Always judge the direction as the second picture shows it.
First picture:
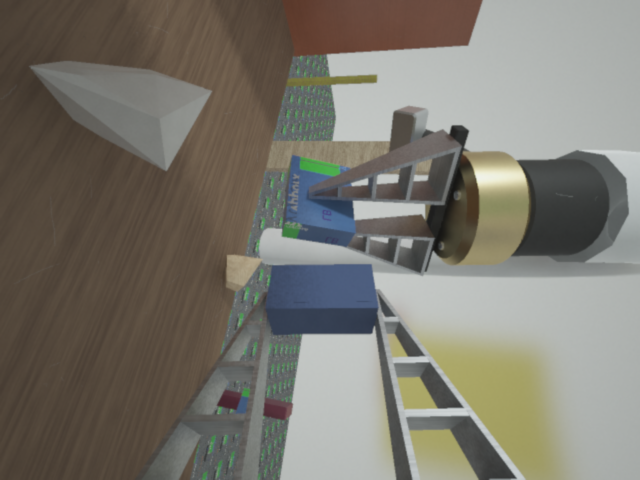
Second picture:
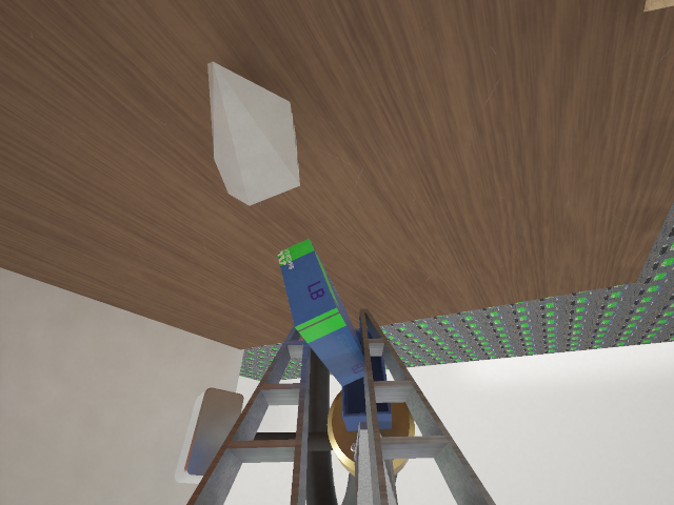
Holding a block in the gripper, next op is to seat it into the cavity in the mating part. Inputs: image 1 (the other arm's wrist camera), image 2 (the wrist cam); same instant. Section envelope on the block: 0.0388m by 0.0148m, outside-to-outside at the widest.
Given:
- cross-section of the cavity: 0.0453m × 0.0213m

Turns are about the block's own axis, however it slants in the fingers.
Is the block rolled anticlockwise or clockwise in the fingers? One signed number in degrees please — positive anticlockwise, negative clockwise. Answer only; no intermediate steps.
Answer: +16.7

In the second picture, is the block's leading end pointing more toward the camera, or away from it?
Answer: away
